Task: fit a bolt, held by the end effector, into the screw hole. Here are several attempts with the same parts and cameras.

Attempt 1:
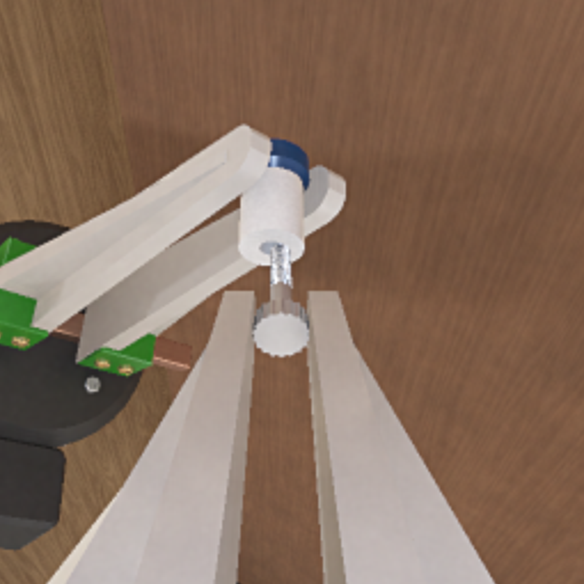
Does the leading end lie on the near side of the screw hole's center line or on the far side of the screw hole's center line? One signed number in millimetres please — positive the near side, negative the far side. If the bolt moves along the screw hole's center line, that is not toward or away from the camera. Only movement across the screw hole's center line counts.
0.0

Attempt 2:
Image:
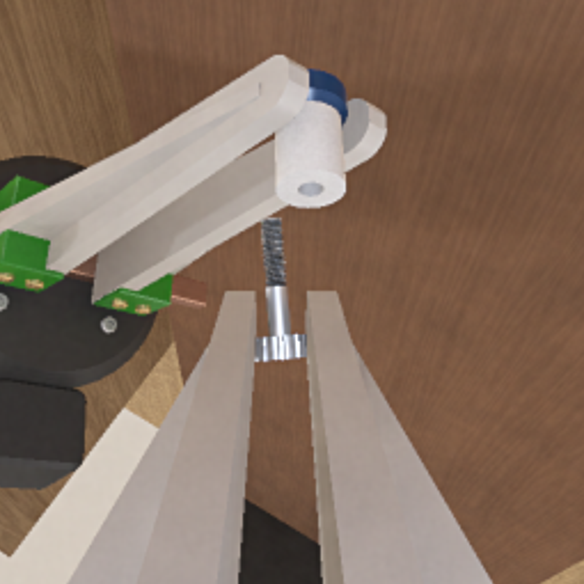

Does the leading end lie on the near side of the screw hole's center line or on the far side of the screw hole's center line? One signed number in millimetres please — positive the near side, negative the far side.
-0.3

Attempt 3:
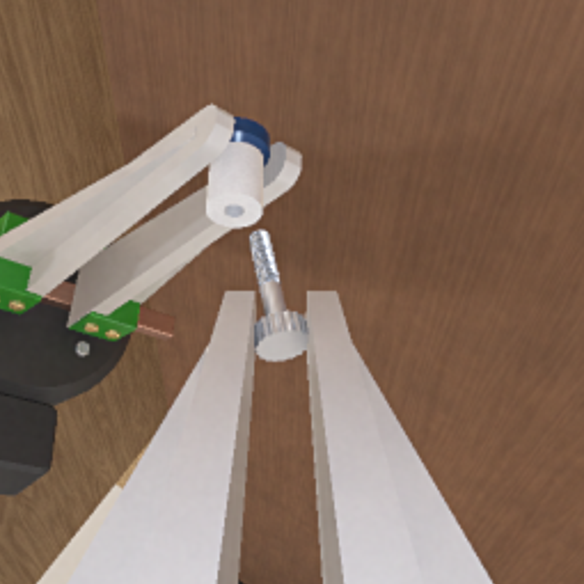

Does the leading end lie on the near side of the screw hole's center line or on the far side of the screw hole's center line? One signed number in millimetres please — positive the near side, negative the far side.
17.9

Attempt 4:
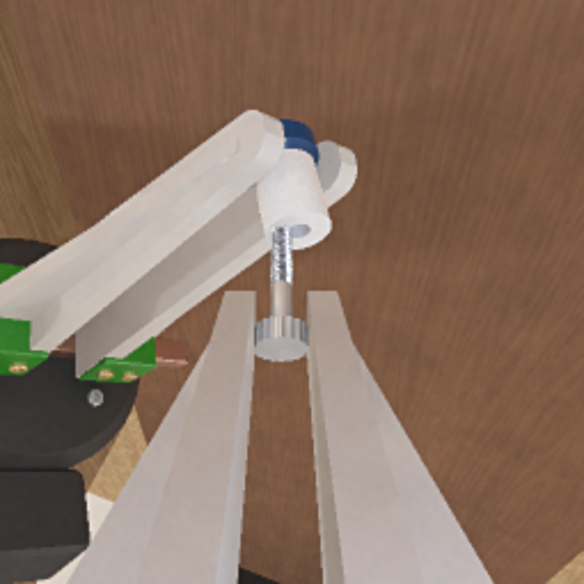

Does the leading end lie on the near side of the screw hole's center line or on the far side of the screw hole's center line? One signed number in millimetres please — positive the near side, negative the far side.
2.3

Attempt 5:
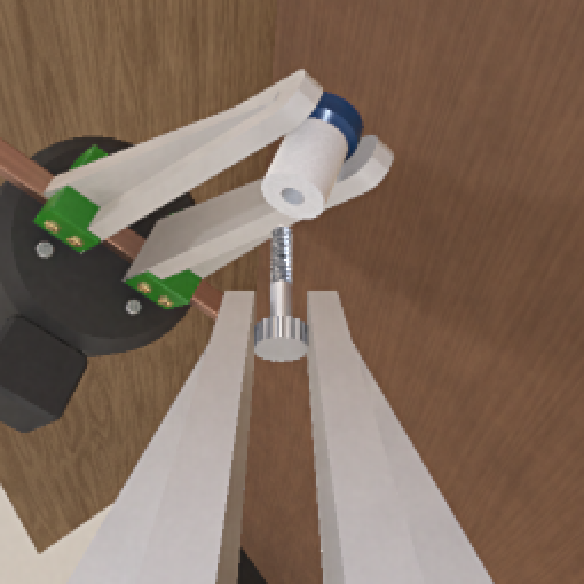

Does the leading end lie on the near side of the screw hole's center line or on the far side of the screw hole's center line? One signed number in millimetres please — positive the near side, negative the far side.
-2.5

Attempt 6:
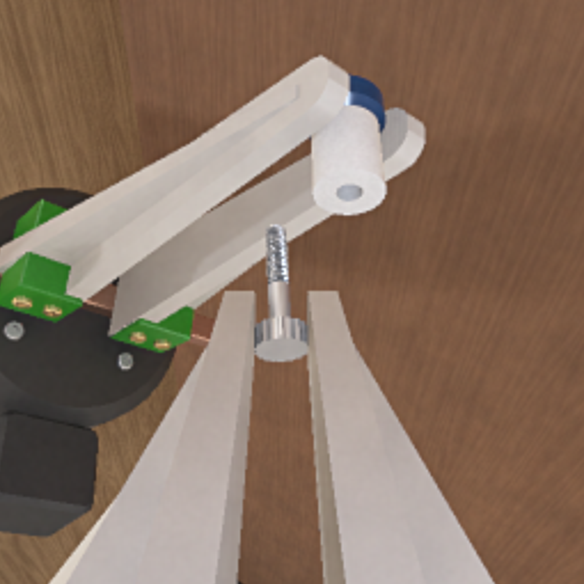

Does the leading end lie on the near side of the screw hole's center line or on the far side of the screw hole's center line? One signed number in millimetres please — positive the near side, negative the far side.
-10.5

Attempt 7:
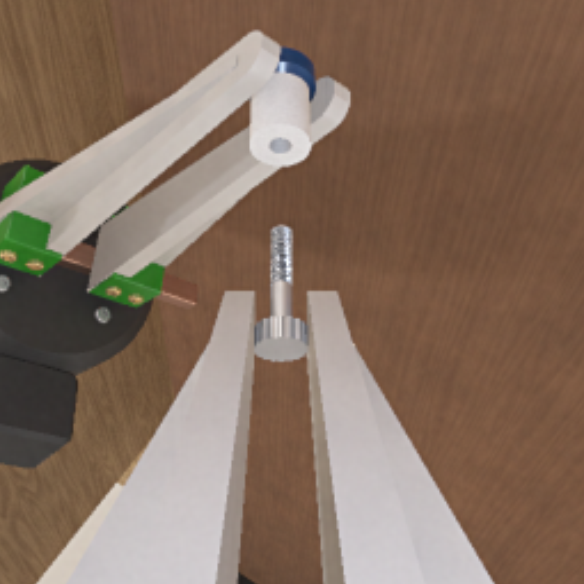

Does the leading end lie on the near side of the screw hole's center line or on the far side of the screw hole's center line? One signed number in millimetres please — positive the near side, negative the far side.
0.1

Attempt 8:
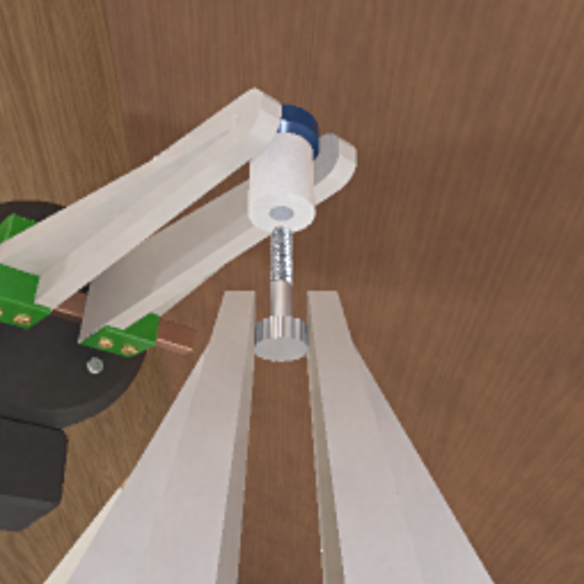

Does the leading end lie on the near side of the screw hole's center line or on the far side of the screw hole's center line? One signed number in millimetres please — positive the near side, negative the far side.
0.0
